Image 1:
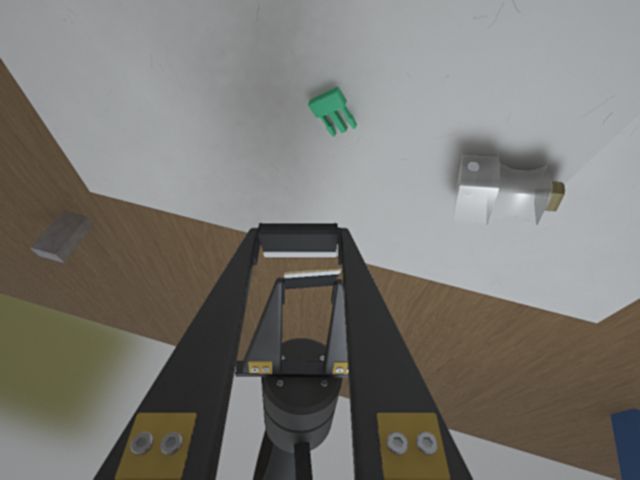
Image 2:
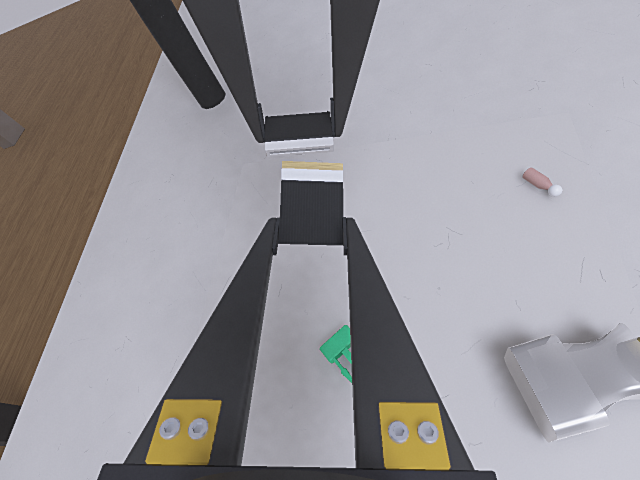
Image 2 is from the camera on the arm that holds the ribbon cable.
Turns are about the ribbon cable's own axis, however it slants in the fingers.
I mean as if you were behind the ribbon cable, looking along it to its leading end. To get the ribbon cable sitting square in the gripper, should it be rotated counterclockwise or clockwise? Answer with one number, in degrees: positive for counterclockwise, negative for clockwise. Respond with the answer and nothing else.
5.9

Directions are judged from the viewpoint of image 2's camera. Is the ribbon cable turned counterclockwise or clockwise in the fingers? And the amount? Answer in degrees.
clockwise, 5.9°

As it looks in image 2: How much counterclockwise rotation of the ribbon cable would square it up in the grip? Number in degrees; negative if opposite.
5.9
